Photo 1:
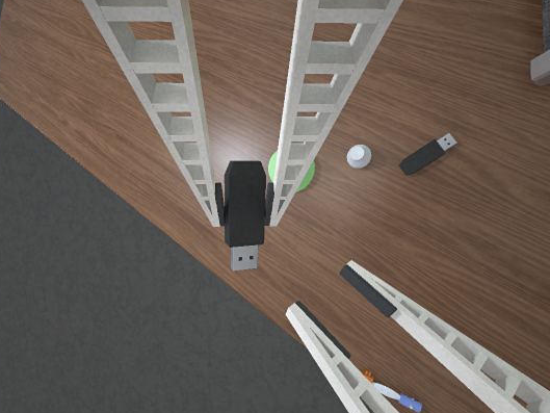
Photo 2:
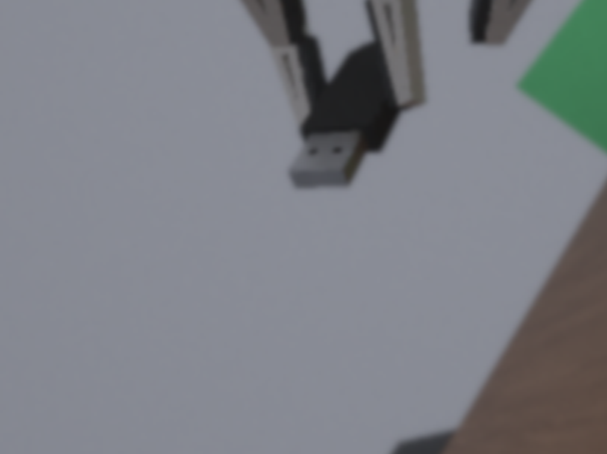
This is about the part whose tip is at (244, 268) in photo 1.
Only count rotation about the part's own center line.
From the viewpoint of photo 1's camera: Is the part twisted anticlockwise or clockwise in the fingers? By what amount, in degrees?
Anticlockwise, 18 degrees
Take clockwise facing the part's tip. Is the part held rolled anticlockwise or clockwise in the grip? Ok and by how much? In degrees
Clockwise, 18 degrees
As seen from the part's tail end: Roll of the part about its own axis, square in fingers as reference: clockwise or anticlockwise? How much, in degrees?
Anticlockwise, 18 degrees
